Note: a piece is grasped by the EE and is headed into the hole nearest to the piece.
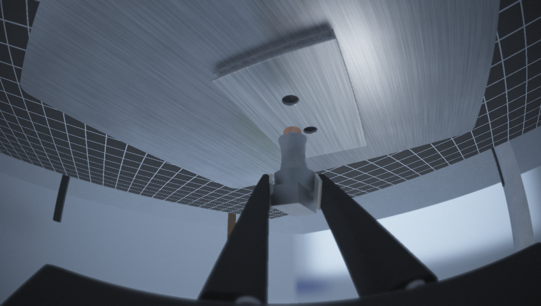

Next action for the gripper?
It's lined up and straight, so push it straight in.
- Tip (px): [292, 130]
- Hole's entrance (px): [290, 100]
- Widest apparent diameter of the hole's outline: 17 px
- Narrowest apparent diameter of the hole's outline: 10 px
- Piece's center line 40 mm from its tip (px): [294, 193]
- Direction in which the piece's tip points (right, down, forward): [0.00, -0.90, 0.43]
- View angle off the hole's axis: 52°
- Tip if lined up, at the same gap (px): [292, 130]
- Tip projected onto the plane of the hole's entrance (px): [290, 100]
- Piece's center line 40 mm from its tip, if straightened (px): [295, 193]
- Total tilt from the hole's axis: 0°
